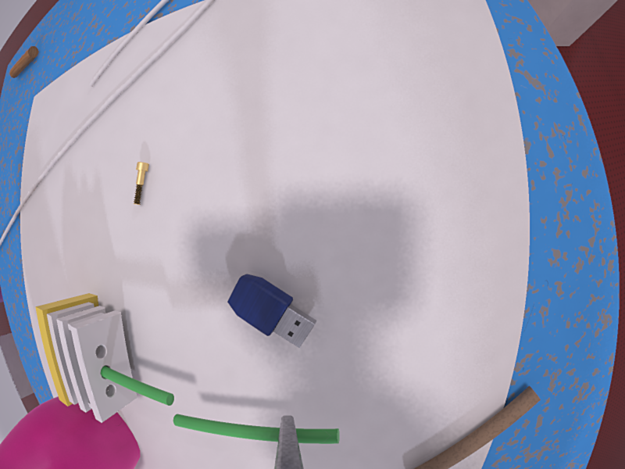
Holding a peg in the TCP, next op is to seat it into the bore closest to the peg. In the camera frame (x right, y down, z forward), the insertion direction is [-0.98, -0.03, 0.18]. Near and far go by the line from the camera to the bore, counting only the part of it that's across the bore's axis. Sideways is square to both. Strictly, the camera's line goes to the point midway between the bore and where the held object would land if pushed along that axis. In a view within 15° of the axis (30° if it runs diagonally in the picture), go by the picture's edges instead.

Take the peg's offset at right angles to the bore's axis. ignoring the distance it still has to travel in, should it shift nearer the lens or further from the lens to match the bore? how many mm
further from the lens, 1 mm
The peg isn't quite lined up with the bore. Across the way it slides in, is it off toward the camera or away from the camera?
toward
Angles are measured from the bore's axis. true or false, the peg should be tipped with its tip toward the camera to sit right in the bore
true
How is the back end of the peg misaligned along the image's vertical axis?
Tilted up
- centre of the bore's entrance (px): [111, 390]
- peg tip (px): [177, 420]
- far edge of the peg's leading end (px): [181, 421]
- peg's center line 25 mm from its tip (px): [227, 429]
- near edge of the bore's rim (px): [106, 388]
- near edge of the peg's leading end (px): [173, 418]
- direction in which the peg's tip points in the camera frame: [-0.97, 0.13, 0.18]
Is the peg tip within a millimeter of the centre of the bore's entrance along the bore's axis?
no
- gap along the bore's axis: 45 mm
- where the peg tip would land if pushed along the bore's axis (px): [109, 389]
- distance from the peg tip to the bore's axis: 1 mm
